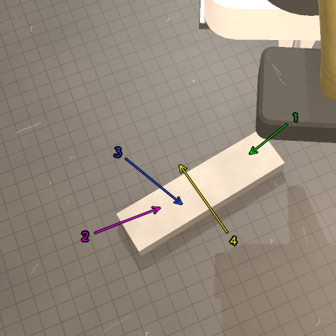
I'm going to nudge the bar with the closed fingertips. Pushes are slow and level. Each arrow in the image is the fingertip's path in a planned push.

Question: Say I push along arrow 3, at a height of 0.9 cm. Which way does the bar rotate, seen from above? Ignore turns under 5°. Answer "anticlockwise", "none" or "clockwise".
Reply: anticlockwise

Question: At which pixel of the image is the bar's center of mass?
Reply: [202, 191]

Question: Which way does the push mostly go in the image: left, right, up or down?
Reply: right

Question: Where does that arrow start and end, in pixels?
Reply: From [126, 158] to [181, 203]
